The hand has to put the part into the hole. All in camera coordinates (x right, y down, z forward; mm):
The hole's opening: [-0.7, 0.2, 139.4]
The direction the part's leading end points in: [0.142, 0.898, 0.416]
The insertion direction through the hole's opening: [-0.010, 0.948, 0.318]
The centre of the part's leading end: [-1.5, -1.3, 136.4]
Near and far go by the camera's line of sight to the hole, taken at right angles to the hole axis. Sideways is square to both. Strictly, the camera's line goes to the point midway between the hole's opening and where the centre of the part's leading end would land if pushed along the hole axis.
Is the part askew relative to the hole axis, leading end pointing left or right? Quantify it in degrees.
9° right

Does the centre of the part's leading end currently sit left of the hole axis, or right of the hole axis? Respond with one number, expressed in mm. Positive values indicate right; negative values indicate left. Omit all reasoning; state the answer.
-0.8

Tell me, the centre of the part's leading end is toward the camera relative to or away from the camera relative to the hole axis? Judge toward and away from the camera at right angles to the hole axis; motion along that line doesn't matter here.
Toward

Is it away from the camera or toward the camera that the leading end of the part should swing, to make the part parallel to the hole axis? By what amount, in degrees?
6° toward
